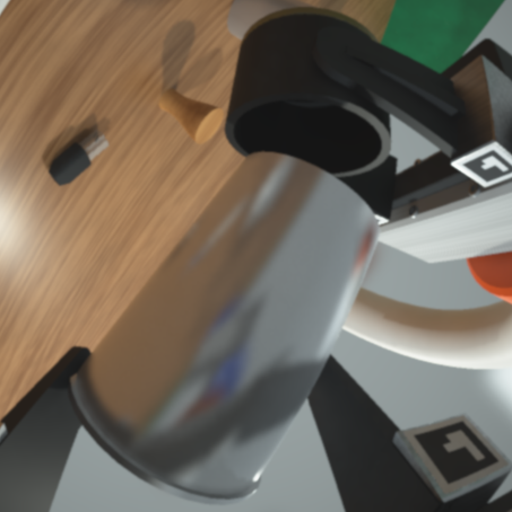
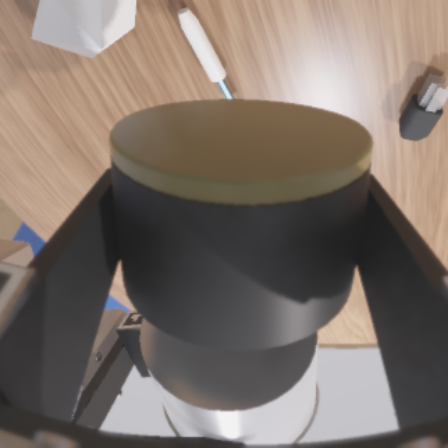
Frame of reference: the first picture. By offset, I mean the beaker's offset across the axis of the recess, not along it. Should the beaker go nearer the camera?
No

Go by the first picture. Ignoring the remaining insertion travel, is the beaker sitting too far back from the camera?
No.

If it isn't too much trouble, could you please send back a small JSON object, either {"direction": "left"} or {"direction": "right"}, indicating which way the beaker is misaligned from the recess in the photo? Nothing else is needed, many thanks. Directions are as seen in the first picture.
{"direction": "right"}

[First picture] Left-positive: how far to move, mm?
2.1 mm

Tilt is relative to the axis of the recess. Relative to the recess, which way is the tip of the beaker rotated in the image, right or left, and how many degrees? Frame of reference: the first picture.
Right, 22 degrees
